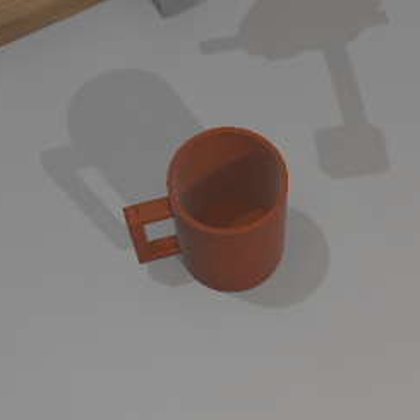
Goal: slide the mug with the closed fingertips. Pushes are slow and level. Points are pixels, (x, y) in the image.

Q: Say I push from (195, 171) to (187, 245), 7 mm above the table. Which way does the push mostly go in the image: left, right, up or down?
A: down

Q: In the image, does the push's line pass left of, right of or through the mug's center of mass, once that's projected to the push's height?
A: Left of it

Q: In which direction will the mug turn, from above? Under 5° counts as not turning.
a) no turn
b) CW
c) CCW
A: c
